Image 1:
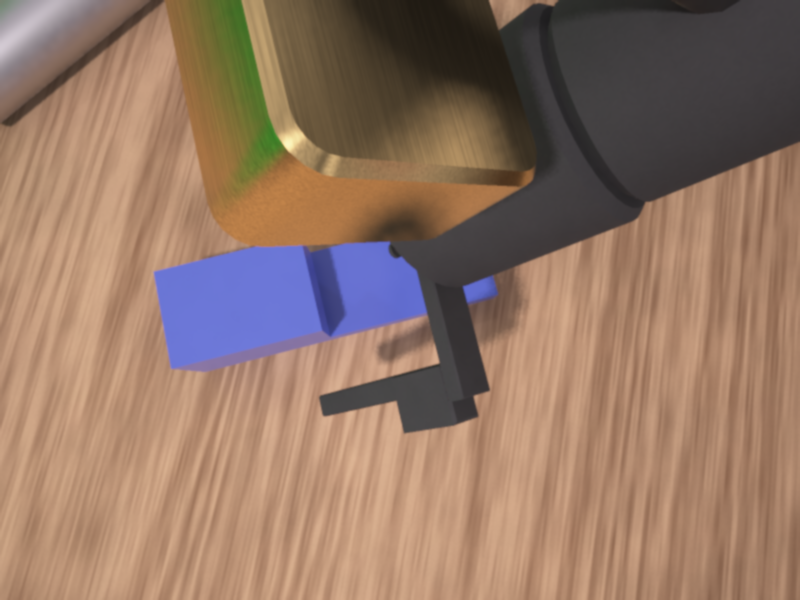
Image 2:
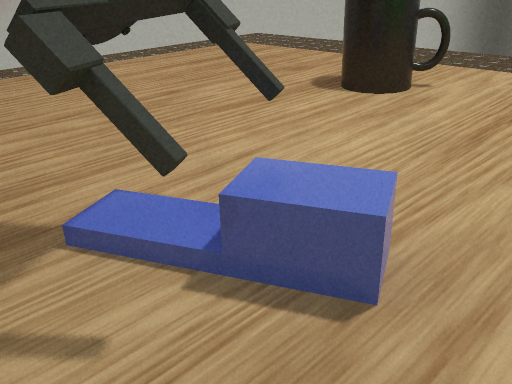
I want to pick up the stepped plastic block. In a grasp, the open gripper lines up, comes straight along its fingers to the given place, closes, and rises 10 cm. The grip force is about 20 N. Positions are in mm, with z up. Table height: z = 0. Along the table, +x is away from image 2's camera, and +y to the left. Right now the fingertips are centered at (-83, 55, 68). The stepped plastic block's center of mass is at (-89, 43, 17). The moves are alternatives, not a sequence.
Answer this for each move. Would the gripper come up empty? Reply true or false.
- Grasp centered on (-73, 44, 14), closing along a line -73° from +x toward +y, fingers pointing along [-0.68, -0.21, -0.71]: true
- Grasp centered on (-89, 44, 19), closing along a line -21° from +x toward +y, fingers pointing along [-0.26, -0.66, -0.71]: false
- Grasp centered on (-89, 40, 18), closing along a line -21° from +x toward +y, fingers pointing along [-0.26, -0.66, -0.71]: false
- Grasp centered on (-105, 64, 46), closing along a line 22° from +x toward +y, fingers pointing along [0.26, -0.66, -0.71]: true
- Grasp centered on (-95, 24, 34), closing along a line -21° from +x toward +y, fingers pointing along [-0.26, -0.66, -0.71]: false
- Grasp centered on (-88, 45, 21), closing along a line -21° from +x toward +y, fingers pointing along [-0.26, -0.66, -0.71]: false
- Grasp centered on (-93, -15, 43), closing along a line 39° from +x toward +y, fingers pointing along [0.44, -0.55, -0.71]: true
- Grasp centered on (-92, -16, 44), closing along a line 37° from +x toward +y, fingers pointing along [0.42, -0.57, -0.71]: true
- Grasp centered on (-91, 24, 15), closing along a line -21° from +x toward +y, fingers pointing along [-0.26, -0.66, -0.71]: false
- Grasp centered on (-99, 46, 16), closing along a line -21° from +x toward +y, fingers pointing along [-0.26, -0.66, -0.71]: false
